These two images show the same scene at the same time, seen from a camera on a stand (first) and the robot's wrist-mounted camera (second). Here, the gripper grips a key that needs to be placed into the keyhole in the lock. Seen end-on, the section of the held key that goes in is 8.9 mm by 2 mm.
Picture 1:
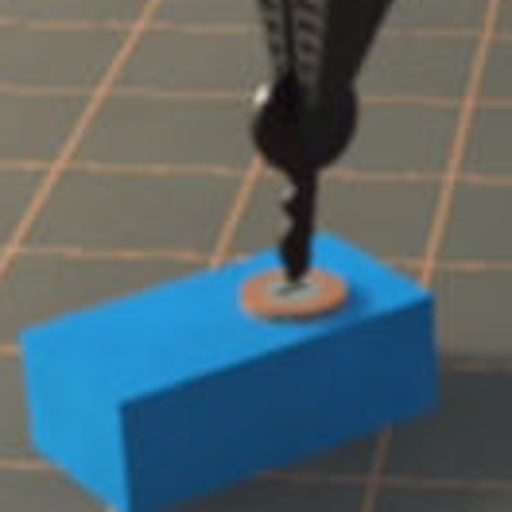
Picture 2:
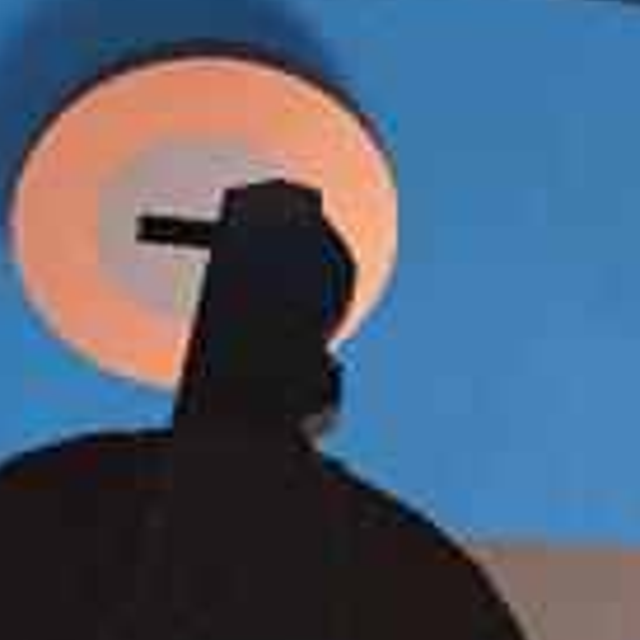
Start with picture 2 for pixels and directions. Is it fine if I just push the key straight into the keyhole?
No. Swing the key's rear end 8° right and 2° to the far side, pivoting on its tip. Turn it 5° counterclockwise, as seen from its rear end. Shift the key 6.0 mm left and 5.9 mm to the far side. Then slide it straight in.
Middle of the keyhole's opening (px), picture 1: (292, 289)
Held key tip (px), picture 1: (291, 282)
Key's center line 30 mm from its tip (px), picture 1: (301, 162)
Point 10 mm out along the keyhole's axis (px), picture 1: (290, 251)
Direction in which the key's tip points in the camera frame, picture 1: [-0.11, 0.87, 0.48]
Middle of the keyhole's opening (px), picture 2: (205, 234)
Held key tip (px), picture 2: (295, 196)
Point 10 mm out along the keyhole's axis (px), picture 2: (208, 319)
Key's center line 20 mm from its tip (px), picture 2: (266, 381)
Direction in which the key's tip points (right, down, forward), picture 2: [0.03, -0.47, 0.88]
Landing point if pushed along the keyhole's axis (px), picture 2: (290, 150)
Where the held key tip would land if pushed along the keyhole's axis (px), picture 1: (292, 304)
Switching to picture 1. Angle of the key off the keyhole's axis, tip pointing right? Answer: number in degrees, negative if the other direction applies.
-7
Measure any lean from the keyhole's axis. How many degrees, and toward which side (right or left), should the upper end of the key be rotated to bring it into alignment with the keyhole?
7° to the left
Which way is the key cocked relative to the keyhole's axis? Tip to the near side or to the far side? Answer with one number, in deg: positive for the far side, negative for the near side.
-4
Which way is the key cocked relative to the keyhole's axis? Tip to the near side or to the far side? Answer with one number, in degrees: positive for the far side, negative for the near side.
-4
